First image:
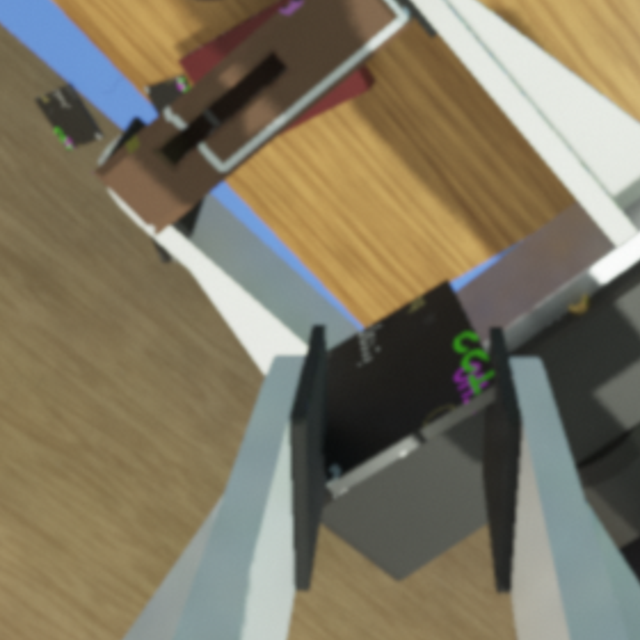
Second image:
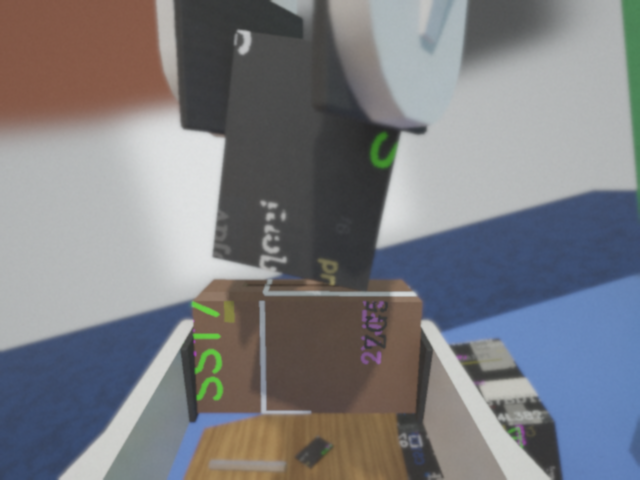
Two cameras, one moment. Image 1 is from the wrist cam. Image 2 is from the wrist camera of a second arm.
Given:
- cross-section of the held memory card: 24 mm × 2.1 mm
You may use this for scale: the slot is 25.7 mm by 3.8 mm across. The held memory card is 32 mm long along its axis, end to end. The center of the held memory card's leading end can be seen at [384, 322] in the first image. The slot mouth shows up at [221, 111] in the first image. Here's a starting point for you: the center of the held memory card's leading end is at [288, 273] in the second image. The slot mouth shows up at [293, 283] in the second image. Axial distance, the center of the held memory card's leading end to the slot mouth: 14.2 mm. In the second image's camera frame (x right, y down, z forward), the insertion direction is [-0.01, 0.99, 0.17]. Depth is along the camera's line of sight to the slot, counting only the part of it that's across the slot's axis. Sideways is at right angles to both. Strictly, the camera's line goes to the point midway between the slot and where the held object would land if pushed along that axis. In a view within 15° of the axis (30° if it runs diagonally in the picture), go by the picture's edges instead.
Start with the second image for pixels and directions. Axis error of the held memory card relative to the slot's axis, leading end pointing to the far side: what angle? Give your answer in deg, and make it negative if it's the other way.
4

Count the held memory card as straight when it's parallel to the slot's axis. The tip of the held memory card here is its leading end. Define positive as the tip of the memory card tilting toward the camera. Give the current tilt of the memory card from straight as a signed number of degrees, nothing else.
-4

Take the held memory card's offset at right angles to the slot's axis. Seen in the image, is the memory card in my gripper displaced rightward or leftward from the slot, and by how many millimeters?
Leftward, 1.0 mm

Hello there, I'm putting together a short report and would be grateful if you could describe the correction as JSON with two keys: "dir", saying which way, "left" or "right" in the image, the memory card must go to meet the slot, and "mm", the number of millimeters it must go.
{"dir": "right", "mm": 1.0}

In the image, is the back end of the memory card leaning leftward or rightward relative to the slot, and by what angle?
Rightward, 9°

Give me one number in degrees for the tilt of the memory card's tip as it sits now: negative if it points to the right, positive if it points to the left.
+9°

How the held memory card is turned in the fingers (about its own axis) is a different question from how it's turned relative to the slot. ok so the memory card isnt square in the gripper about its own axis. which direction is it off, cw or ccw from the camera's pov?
ccw

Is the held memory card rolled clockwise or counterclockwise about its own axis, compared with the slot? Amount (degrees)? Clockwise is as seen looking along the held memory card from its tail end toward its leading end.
clockwise, 10°

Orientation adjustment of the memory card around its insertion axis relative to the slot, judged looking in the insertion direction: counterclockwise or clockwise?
counterclockwise

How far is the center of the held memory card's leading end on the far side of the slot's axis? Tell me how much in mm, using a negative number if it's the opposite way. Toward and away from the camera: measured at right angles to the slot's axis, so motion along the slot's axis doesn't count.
-40.6

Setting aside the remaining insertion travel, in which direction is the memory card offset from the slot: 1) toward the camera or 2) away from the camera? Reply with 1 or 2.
1
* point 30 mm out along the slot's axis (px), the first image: [166, 168]
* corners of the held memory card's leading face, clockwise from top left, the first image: [315, 356], [447, 278], [453, 288], [322, 366]
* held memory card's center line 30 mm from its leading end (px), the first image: [414, 430]
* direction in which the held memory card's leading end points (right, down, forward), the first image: [-0.17, -0.24, 0.96]
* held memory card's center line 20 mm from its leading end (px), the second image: [310, 138]
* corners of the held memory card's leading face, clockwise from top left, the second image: [211, 258], [217, 255], [366, 288], [366, 293]
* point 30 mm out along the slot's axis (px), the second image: [293, 171]
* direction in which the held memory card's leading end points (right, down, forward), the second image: [-0.17, 0.96, 0.22]
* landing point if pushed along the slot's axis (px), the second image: [288, 360]
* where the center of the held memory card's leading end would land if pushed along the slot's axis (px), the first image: [387, 282]
